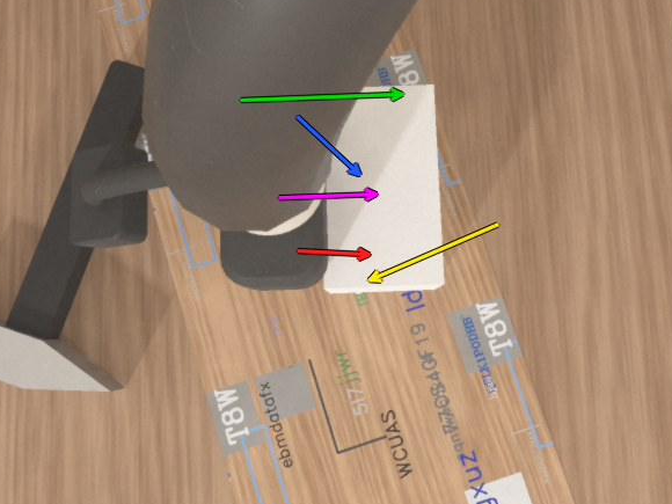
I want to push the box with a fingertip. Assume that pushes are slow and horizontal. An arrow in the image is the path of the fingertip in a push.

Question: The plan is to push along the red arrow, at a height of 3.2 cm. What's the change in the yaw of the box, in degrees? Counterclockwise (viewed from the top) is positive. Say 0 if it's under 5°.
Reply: 22

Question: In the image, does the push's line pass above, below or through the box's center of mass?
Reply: Below it

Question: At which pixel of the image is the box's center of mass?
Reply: (379, 194)

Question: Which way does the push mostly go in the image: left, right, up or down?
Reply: right

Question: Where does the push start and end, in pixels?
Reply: From (298, 250) to (368, 254)
